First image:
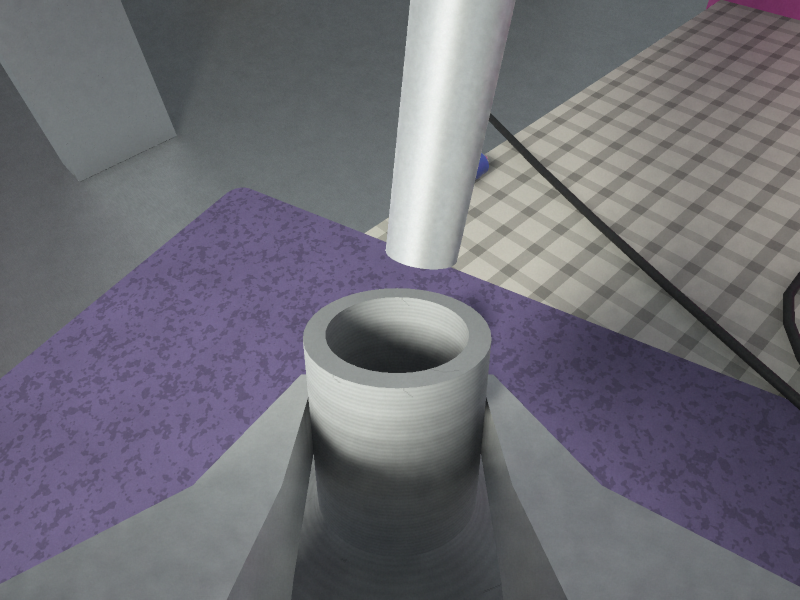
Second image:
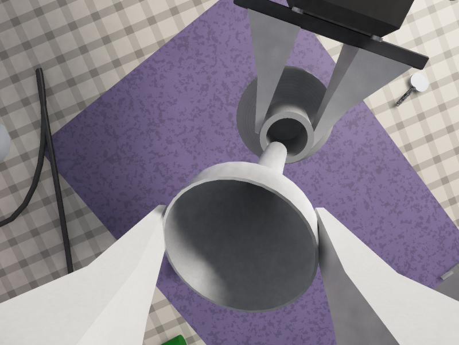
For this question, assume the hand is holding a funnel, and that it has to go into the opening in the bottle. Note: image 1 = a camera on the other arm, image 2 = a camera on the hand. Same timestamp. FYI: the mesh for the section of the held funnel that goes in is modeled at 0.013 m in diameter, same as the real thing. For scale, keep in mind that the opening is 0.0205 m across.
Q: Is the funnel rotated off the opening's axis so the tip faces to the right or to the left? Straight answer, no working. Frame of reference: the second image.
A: right

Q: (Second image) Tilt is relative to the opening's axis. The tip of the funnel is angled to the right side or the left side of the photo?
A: It is angled to the right side.

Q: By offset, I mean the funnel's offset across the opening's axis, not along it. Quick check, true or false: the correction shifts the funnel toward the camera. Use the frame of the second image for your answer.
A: True

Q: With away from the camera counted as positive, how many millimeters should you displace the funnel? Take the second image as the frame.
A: -3.6 mm
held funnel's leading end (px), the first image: (421,254)
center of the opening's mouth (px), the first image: (397,330)
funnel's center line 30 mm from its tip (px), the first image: (458,24)
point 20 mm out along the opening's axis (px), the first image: (397,195)
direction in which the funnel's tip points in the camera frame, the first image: [-0.13, 0.90, 0.43]
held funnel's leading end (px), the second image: (276,152)
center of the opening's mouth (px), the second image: (286,138)
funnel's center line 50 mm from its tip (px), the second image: (255,200)
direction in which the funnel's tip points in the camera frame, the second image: [0.27, -0.38, 0.88]
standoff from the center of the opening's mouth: 9.4 mm
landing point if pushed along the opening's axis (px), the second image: (275,145)
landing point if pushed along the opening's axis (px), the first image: (420,311)

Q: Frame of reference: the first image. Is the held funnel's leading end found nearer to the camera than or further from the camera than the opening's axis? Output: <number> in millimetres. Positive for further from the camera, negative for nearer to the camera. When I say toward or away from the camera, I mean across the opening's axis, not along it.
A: 5.6

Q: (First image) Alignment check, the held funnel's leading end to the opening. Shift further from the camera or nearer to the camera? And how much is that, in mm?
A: nearer, 5.6 mm

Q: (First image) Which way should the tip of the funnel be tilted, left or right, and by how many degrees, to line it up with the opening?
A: Right, 7 degrees

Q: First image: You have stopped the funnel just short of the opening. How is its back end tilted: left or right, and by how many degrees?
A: Right, 7°
